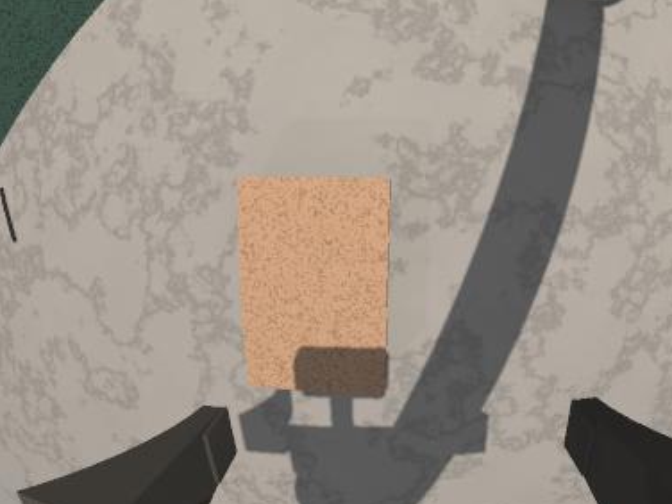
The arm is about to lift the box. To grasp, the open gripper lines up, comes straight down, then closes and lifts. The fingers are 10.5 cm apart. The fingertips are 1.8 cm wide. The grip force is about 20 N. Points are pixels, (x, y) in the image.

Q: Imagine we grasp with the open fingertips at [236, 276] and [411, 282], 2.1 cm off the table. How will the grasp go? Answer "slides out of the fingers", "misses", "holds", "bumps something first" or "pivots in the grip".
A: holds
